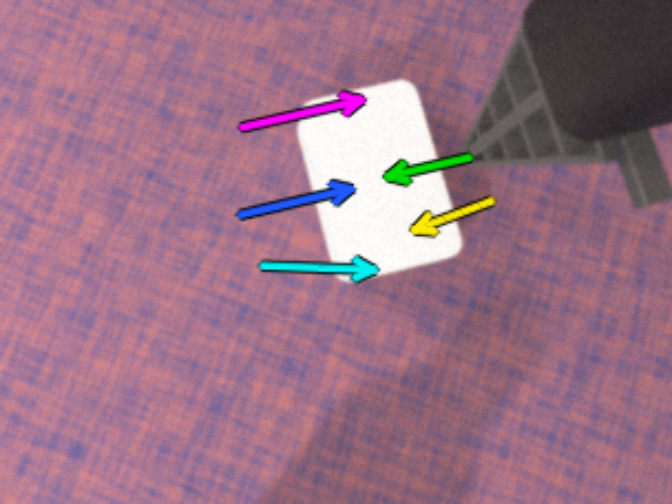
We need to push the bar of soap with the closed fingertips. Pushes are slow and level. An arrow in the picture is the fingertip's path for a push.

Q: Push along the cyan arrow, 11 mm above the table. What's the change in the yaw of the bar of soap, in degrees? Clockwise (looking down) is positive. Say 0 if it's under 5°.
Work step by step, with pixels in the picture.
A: The push goes from (263, 265) to (373, 269).
In the picture, it goes mostly right.
The center of mass is at (374, 182).
The push's line passes below the center of mass.
Pushing right, below the center of mass, turns it counterclockwise.
Answer: -19
